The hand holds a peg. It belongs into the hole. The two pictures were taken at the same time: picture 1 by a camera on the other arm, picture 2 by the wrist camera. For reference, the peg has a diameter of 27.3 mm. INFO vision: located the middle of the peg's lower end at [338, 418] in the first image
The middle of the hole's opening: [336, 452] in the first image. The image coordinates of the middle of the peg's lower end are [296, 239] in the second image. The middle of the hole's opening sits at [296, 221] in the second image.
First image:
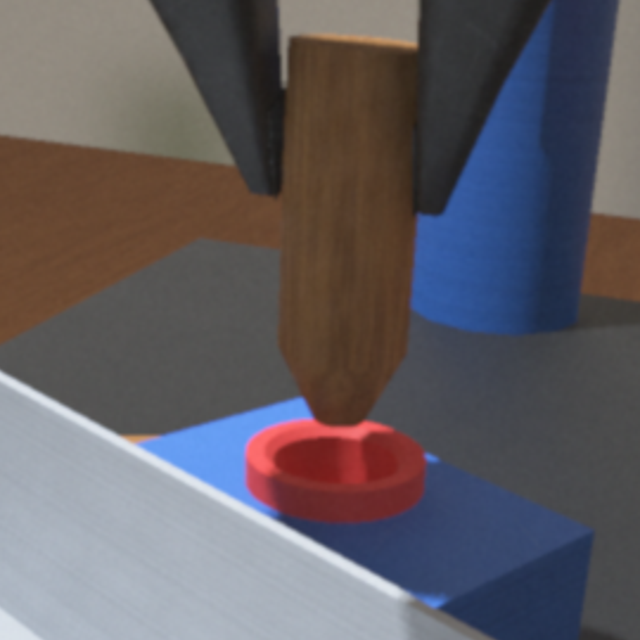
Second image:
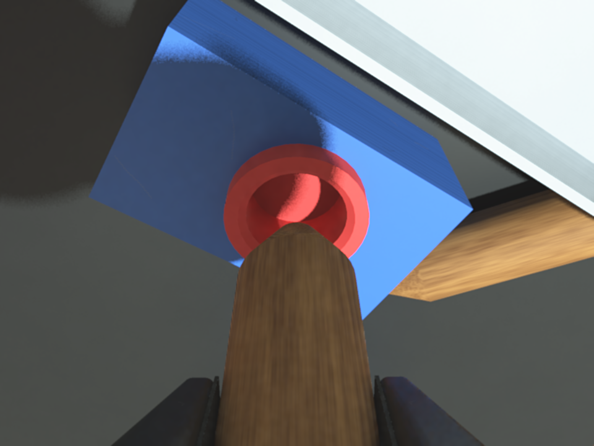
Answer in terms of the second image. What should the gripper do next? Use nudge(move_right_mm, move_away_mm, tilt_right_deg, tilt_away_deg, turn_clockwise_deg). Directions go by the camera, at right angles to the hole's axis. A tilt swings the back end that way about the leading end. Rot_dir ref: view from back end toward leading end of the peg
nudge(0.0, 0.0, 0, 0, 0)
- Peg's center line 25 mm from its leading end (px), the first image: [345, 306]
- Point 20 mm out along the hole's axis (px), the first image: [341, 366]
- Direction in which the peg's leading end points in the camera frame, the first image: [-0.08, 0.91, 0.40]
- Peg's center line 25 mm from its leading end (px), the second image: [296, 310]
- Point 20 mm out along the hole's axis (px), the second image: [296, 270]
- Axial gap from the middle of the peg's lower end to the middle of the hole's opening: 8 mm
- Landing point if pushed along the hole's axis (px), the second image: [296, 221]
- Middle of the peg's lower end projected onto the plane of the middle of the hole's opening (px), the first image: [336, 452]
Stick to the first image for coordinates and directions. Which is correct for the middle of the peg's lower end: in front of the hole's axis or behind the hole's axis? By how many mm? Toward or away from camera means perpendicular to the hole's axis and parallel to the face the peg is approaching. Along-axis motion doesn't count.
0 mm
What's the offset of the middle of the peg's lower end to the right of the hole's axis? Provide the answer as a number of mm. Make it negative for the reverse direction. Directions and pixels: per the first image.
0
